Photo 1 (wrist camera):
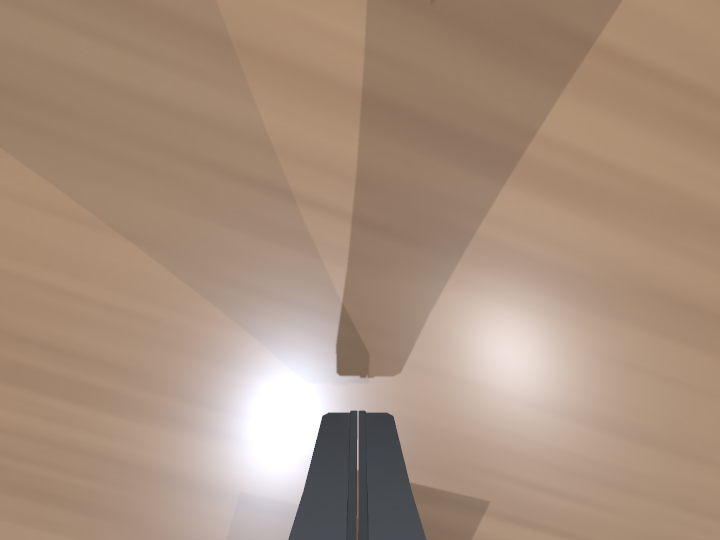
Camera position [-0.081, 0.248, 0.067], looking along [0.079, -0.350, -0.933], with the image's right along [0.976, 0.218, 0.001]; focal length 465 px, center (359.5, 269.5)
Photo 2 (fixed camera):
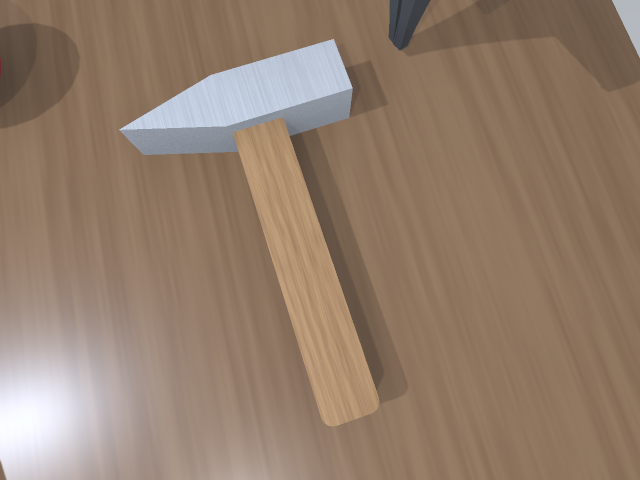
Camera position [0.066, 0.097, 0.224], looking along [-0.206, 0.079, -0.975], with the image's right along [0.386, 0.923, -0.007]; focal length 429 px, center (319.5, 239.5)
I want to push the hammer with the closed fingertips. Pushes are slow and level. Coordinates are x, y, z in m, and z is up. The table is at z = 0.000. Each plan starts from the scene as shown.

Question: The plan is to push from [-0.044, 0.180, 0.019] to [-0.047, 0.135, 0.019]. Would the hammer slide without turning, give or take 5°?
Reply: Yes.

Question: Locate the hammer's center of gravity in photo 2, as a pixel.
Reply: [262, 116]

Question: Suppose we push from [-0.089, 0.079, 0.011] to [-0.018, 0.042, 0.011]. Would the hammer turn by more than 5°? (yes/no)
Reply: yes

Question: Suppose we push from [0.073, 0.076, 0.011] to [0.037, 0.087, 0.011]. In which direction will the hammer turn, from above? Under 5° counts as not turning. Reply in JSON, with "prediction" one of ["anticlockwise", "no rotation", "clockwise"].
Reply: {"prediction": "no rotation"}

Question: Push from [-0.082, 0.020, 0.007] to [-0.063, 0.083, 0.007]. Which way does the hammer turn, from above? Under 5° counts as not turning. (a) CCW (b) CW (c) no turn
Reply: a

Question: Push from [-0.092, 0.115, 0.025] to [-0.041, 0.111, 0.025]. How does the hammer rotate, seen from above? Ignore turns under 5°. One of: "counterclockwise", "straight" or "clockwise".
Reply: straight
